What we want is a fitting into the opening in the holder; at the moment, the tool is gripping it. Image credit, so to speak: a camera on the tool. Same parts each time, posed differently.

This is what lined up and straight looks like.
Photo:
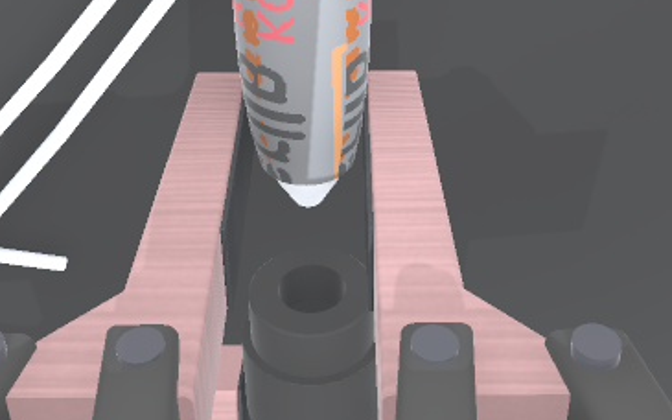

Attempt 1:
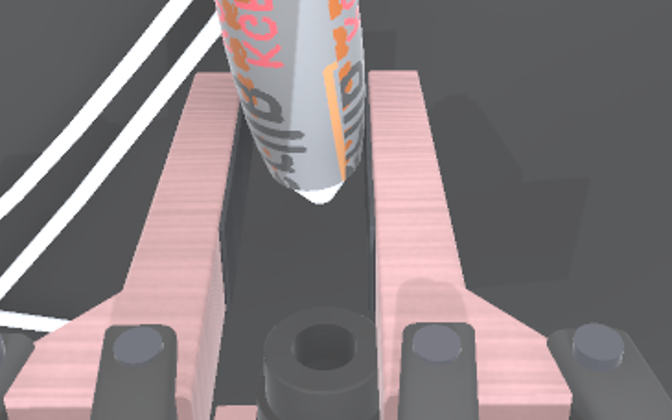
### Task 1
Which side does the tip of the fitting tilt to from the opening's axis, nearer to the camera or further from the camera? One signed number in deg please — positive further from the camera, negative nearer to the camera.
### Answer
11
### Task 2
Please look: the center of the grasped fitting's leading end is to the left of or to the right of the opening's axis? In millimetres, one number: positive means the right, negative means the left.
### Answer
0.0
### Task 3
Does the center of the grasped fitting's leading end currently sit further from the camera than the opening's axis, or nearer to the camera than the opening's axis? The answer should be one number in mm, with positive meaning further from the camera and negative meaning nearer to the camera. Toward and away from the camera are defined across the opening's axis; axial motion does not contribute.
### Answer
0.0
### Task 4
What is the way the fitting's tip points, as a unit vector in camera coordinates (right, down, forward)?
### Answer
[0.12, 0.81, 0.57]
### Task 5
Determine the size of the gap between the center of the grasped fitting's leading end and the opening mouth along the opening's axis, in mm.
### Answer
29.4

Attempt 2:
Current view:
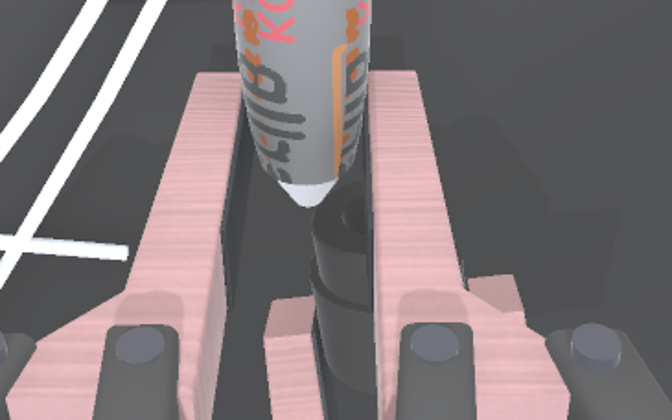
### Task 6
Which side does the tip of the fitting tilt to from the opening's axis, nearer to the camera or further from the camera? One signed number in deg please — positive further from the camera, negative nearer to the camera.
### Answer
5
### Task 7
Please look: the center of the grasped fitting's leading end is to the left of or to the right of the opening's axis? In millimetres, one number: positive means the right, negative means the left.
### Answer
-9.7
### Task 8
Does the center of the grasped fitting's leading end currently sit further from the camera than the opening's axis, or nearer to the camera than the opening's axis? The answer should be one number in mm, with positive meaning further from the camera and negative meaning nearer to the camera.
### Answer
3.4
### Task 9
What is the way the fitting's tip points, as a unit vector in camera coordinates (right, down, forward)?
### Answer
[0.01, 0.89, 0.46]
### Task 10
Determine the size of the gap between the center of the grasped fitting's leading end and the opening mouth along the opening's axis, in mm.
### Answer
2.3

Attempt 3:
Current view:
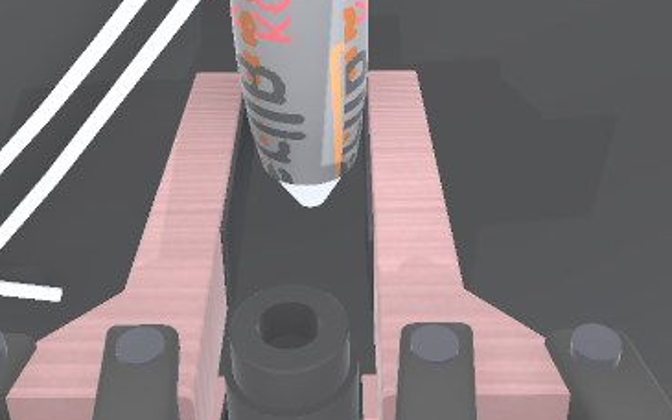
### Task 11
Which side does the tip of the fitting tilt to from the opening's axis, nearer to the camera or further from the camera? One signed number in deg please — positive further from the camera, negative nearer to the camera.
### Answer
0
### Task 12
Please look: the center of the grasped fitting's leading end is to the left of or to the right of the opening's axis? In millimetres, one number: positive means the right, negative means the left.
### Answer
4.5
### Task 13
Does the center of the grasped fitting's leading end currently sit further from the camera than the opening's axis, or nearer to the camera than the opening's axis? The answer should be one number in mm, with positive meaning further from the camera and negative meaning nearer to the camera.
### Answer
-4.7
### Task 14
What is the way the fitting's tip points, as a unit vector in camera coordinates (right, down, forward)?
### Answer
[0.04, 0.88, 0.46]
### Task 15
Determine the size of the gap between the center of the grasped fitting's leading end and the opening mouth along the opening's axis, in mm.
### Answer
29.8

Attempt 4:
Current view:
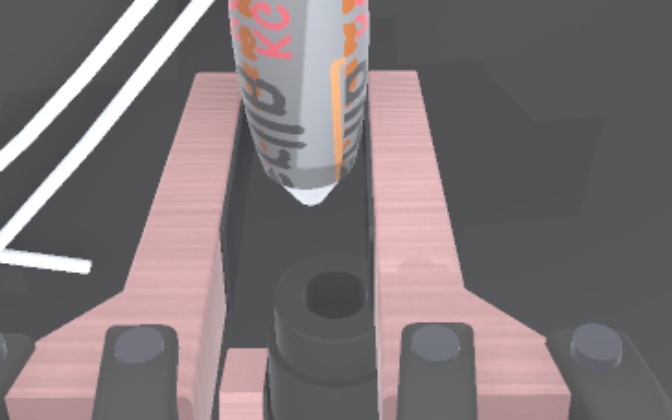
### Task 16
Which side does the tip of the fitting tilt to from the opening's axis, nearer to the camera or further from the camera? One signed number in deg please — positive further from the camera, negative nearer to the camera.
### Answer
5
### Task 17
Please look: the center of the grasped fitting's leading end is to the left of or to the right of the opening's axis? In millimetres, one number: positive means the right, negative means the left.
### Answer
-3.3
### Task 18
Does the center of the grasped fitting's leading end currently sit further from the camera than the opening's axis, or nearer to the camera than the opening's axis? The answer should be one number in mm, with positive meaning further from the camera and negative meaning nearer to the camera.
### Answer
-2.0
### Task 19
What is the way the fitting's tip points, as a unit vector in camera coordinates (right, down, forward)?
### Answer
[0.04, 0.84, 0.54]
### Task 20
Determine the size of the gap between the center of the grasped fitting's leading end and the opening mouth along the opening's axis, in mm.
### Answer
21.9

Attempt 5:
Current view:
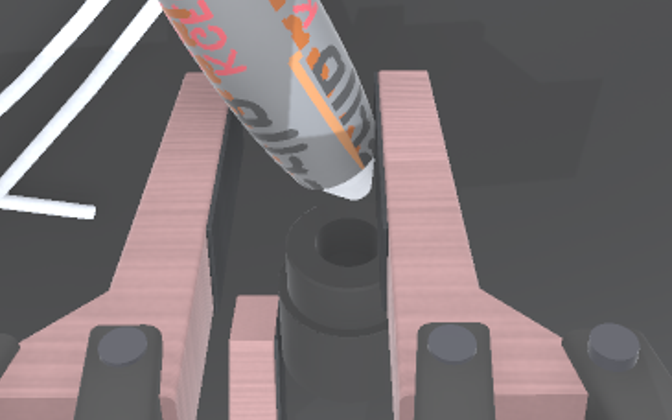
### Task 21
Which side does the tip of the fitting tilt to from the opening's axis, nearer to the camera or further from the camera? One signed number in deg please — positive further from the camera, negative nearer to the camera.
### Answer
1
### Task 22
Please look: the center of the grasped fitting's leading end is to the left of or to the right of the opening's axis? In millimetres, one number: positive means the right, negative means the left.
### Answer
1.6
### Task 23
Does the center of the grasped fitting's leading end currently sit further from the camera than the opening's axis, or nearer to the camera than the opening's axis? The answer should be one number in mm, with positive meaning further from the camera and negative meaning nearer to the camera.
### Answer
-1.9
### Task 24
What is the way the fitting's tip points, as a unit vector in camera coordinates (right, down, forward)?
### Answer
[0.44, 0.76, 0.47]
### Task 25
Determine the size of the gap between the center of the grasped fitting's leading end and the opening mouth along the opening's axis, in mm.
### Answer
12.4

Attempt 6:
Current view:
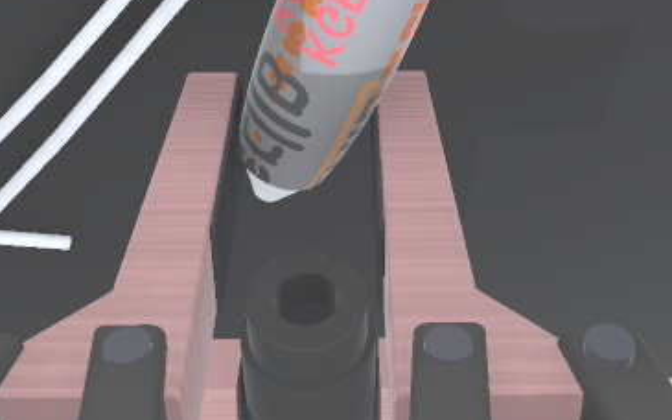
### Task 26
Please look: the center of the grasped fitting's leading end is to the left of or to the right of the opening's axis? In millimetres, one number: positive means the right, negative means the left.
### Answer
-5.1
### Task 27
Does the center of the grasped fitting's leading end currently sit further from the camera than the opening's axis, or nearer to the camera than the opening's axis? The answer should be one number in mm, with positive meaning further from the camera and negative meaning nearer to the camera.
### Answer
0.6
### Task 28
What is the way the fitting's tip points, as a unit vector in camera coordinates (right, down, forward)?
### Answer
[-0.34, 0.78, 0.52]
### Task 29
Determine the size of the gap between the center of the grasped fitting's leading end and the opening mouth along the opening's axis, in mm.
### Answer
24.4

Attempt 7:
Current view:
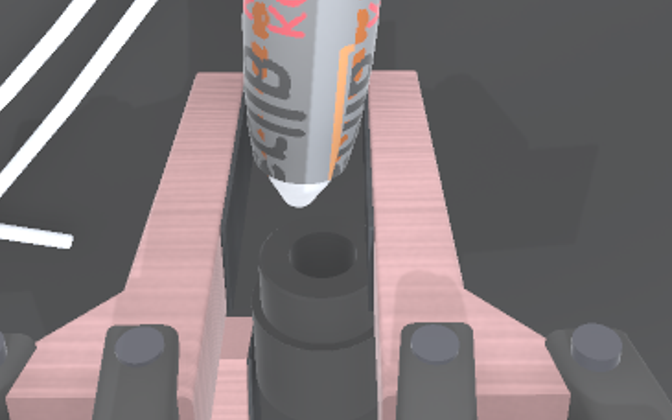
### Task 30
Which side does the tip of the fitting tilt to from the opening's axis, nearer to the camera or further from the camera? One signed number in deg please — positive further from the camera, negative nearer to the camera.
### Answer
0
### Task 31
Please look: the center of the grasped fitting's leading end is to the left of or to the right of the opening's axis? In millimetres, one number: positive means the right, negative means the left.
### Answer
-3.5
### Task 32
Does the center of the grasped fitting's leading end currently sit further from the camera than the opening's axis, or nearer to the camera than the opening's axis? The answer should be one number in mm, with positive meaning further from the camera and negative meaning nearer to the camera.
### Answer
-1.1
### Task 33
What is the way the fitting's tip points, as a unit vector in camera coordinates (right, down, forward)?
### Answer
[-0.07, 0.89, 0.44]
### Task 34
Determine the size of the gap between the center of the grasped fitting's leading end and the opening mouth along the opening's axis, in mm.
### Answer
11.7
